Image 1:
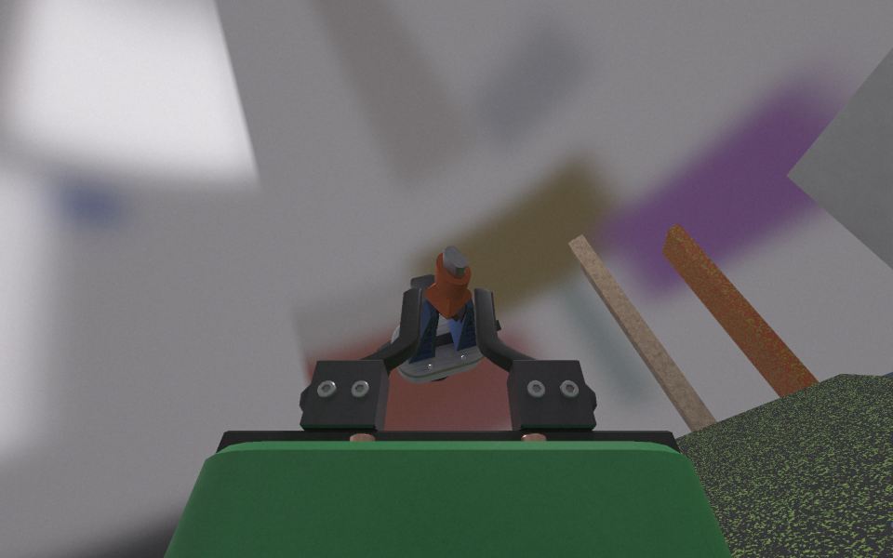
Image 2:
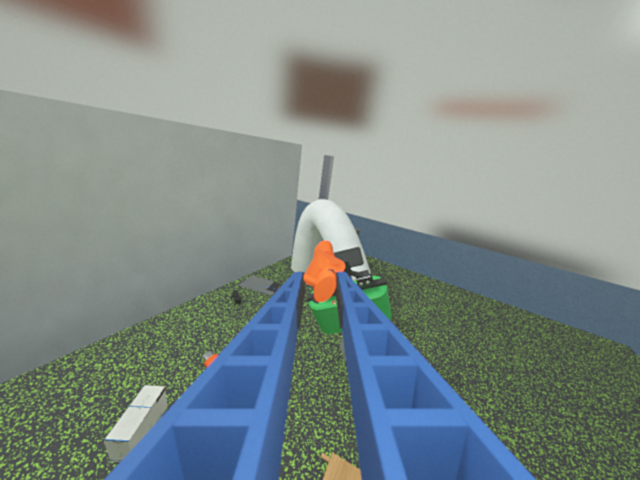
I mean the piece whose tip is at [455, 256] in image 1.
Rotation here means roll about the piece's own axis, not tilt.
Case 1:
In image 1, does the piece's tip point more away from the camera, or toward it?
Toward
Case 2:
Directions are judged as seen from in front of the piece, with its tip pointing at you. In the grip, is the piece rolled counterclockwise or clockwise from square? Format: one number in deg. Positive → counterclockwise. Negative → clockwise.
27
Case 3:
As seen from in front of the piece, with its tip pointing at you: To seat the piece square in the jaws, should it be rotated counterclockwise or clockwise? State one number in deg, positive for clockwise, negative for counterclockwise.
27
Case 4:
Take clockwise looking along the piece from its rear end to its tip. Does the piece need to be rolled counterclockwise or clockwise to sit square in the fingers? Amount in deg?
Counterclockwise, 27°
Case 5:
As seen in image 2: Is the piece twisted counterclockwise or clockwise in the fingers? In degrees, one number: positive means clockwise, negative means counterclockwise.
27
